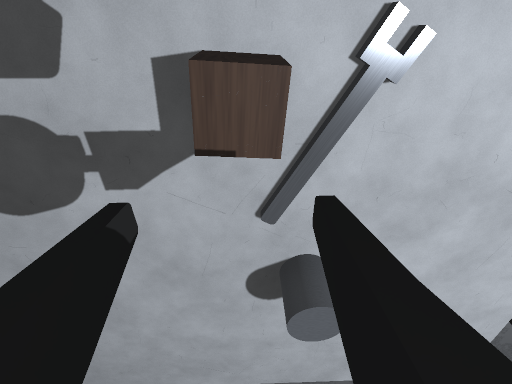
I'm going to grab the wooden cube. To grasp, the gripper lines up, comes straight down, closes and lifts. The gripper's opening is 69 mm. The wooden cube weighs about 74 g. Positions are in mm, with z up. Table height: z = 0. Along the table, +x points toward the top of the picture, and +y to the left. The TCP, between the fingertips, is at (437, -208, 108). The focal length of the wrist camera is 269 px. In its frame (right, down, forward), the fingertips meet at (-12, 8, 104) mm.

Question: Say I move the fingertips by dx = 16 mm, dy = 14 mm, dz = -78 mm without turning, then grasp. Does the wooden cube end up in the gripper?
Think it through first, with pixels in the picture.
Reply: Open fingertips: (149, 114) and (265, 111)
Their height above the table: 31 mm
Way in: a finger hits the wooden cube at (278, 110).
Answer: No
